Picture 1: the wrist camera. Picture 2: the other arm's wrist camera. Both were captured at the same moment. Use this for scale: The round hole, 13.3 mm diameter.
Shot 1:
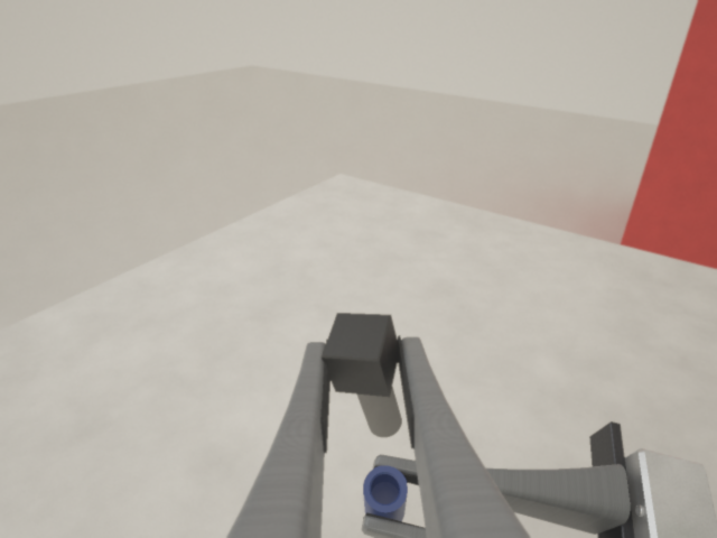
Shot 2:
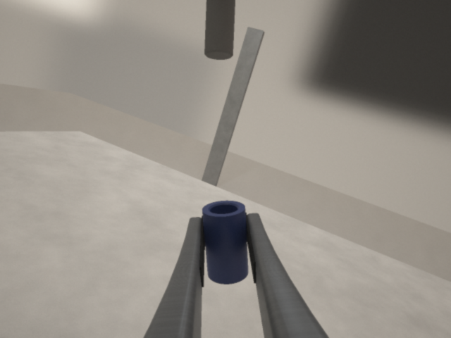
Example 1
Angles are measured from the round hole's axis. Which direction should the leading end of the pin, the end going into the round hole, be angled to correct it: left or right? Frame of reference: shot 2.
right
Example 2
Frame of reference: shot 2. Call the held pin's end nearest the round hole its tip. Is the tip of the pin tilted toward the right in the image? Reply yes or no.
no
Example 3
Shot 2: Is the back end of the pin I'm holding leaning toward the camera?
No.
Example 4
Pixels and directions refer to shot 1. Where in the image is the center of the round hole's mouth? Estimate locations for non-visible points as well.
[385, 488]
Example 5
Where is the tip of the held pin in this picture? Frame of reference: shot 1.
[385, 422]
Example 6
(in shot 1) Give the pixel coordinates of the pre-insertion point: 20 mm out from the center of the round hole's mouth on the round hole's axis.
[385, 474]
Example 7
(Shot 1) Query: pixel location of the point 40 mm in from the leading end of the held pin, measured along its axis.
[362, 353]
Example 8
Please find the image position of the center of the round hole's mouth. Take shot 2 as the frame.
[223, 208]
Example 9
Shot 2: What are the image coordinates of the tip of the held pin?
[218, 56]
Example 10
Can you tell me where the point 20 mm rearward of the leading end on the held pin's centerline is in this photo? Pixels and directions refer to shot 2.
[220, 8]
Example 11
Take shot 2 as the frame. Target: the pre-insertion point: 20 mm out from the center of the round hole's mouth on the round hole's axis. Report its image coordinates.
[220, 167]
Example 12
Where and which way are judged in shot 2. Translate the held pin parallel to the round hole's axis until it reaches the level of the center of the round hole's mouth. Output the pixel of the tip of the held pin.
[228, 207]
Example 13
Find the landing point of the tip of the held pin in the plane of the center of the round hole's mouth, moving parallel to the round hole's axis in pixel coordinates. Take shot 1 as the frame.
[384, 483]
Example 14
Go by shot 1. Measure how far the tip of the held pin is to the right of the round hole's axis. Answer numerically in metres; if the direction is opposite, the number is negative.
0.000
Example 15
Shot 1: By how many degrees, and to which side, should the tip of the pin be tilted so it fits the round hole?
10° to the left
